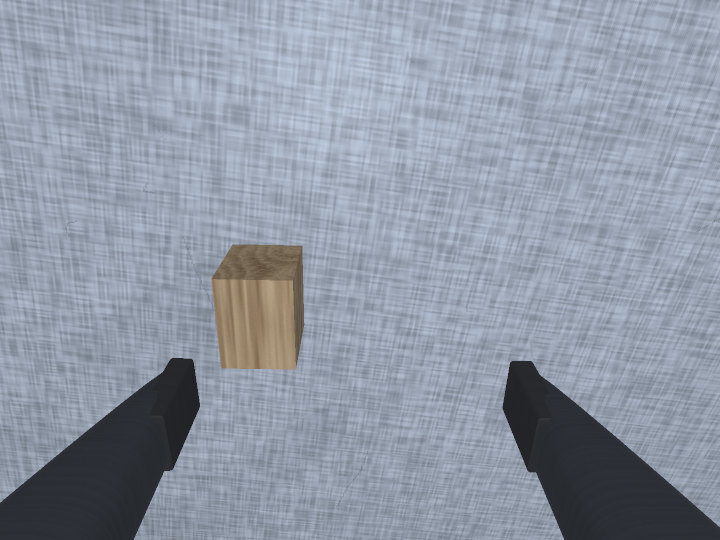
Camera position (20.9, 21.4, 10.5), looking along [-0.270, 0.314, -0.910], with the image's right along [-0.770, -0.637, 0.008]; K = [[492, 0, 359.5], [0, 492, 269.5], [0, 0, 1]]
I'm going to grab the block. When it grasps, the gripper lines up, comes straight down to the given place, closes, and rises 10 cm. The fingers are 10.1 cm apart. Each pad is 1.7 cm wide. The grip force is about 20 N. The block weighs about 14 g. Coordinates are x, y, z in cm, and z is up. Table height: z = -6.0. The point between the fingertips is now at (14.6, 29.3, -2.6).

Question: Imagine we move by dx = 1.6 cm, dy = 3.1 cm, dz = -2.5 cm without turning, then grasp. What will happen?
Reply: The fingers miss it, and close on air.

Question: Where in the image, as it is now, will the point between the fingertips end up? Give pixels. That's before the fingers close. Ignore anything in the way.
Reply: (269, 372)

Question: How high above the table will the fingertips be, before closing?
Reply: 0.8 cm
